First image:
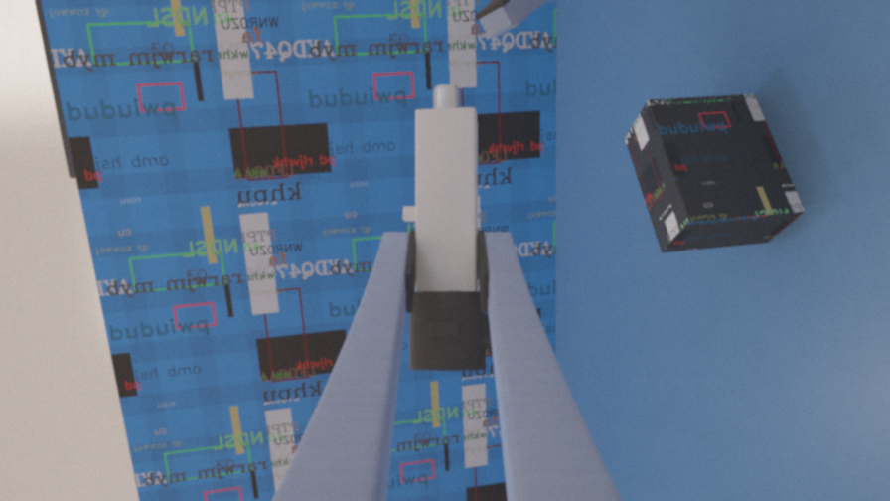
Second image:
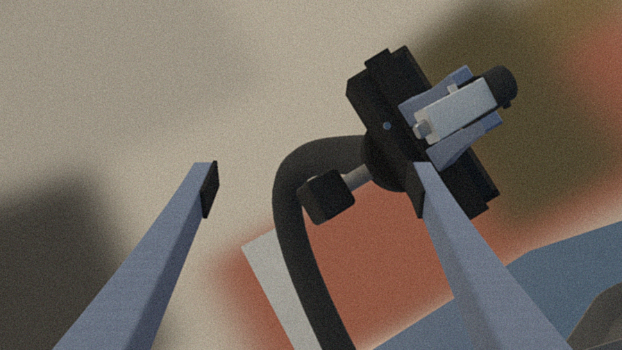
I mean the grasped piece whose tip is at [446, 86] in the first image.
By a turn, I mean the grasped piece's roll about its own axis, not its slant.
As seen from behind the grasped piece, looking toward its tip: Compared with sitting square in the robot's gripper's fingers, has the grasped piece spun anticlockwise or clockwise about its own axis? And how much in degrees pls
anticlockwise, 7°
